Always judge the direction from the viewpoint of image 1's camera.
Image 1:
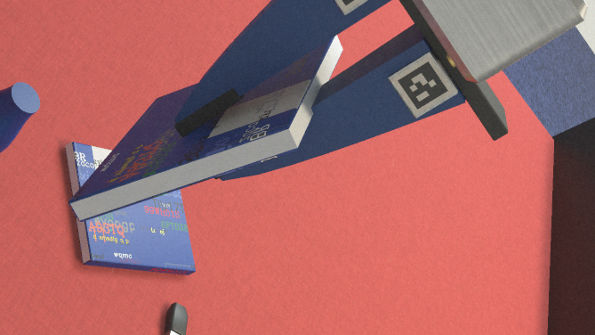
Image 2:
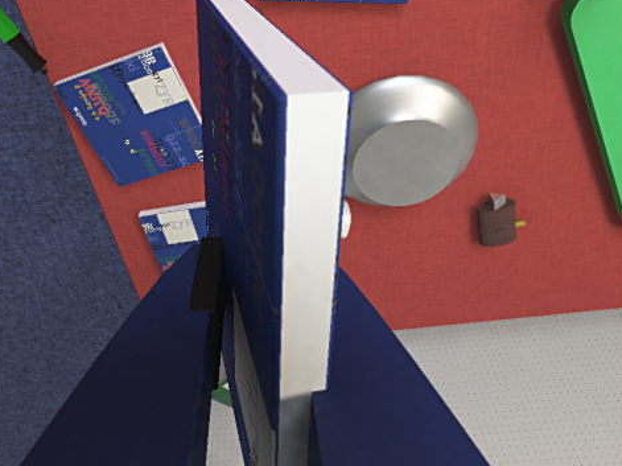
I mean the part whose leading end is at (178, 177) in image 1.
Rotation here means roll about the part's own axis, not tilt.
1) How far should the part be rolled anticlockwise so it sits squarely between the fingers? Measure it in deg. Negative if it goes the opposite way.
12.0
